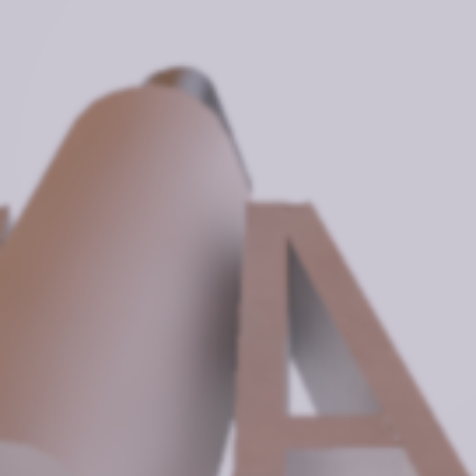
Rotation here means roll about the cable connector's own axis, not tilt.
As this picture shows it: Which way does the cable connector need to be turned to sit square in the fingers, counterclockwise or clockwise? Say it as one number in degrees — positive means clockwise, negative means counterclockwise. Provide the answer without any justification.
18
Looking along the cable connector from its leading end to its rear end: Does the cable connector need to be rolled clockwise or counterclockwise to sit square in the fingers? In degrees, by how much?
counterclockwise, 18°
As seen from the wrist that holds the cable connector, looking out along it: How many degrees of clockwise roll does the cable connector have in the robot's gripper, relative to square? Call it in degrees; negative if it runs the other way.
-18
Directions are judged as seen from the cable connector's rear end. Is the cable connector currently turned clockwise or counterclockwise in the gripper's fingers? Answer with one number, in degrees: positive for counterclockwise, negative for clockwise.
18
